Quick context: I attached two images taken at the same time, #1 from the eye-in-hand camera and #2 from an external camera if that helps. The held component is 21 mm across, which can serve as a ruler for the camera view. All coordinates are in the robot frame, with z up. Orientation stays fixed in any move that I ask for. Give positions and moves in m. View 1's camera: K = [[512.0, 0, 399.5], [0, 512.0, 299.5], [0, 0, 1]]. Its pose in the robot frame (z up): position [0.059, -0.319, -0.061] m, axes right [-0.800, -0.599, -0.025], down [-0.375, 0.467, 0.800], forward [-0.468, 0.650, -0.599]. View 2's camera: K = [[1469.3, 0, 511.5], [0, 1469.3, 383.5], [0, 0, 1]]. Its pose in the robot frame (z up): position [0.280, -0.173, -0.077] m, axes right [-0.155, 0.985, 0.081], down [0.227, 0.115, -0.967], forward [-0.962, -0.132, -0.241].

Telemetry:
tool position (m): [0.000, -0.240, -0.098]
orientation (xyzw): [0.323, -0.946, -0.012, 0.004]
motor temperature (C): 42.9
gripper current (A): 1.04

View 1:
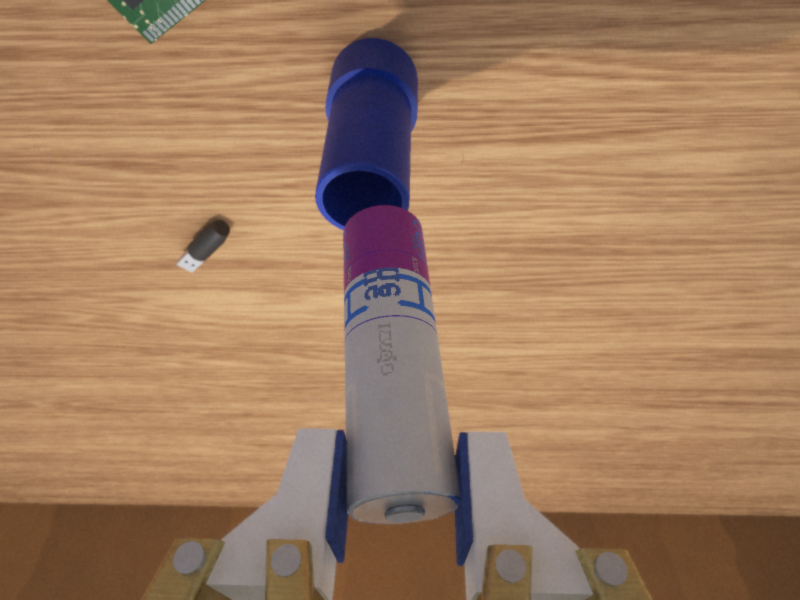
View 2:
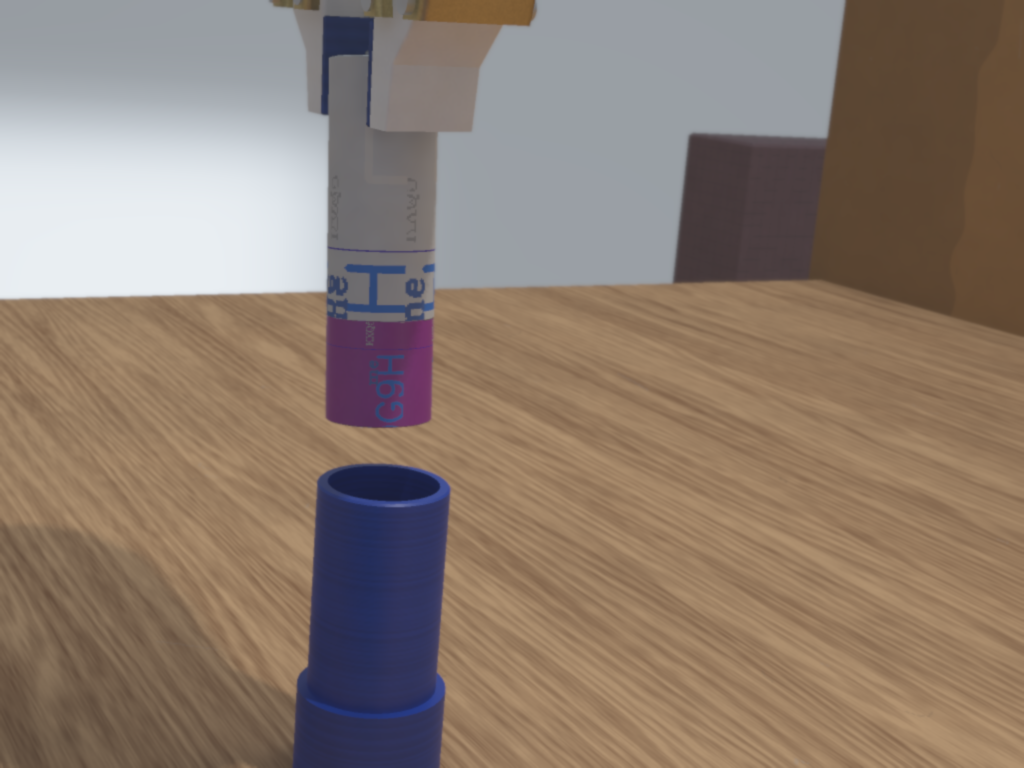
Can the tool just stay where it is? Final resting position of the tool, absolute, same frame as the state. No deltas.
[0.000, -0.240, -0.098]

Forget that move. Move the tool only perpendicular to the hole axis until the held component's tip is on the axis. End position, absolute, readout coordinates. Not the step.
[0.005, -0.237, -0.098]
